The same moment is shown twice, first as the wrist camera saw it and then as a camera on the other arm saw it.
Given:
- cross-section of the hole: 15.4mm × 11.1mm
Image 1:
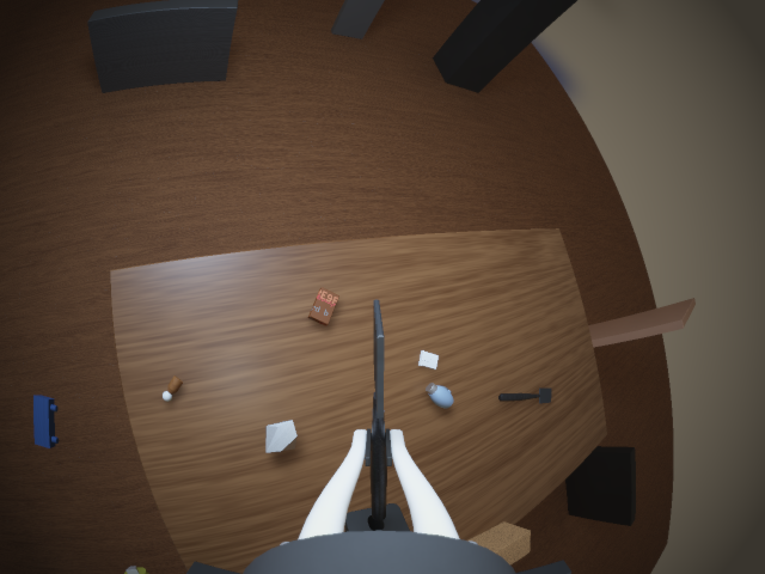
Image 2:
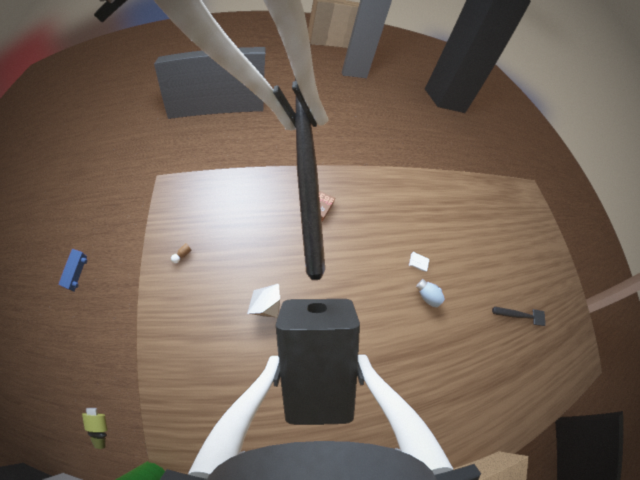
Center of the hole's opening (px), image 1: (375, 522)
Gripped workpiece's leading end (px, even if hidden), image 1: (378, 515)
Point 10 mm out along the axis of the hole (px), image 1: (376, 517)
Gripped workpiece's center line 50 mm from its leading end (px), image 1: (378, 476)
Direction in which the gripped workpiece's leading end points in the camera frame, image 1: [-0.01, 0.92, 0.38]
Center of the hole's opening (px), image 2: (316, 307)
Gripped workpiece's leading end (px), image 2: (316, 278)
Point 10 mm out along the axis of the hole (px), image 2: (316, 291)
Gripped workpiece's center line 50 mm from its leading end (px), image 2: (308, 184)
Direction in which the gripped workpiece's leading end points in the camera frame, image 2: [0.08, 0.99, 0.15]
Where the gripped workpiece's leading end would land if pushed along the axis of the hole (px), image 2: (317, 309)
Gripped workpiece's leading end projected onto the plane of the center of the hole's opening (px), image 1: (377, 526)
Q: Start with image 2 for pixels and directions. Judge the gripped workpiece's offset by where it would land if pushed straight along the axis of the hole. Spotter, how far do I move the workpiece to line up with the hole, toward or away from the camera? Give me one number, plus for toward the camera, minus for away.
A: -3 mm
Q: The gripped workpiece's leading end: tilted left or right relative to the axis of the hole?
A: Right
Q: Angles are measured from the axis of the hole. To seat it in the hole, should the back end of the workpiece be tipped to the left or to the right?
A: right
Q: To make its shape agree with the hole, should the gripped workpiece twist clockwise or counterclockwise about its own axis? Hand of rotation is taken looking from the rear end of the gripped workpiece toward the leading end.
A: Counterclockwise
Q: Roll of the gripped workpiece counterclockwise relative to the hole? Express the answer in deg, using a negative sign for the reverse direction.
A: -14.1
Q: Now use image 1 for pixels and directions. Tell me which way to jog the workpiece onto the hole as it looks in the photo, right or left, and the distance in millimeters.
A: Left, 1 millimeter
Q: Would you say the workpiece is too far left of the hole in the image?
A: No
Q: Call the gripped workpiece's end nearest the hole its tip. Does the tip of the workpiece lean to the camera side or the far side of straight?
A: It leans to the far side, by 1.6°.
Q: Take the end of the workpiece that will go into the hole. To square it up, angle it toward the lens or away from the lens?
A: Toward the lens
